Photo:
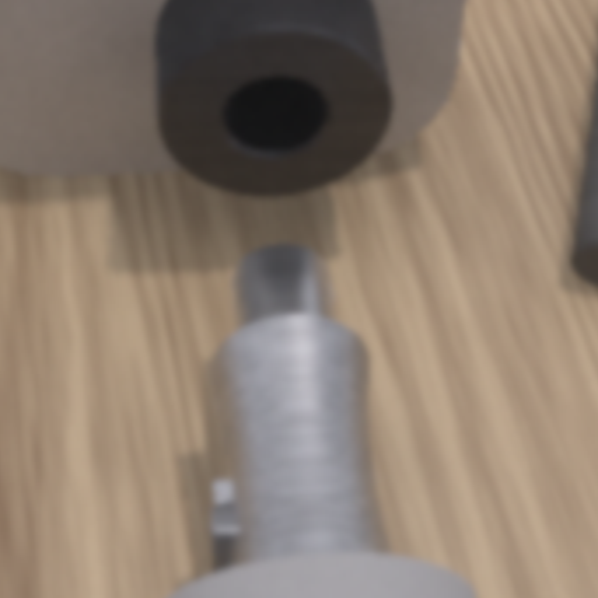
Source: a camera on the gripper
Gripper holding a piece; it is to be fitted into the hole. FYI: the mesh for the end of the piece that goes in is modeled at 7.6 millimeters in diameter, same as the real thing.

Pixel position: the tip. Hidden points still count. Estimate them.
(280, 275)

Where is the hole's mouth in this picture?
(275, 117)

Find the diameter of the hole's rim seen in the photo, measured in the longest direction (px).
105 px

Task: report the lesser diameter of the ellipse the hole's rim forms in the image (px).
76 px

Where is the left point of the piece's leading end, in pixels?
(231, 281)

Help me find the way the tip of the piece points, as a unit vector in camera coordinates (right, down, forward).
[-0.09, -0.65, 0.75]

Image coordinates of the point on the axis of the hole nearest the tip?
(286, 213)

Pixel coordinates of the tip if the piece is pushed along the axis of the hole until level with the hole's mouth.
(270, 179)

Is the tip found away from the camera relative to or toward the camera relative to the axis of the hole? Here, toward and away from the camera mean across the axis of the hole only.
away

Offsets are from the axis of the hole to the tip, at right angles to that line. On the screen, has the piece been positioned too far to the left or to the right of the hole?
It has been positioned too far to the left.

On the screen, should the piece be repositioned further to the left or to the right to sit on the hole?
It should be repositioned further to the right.
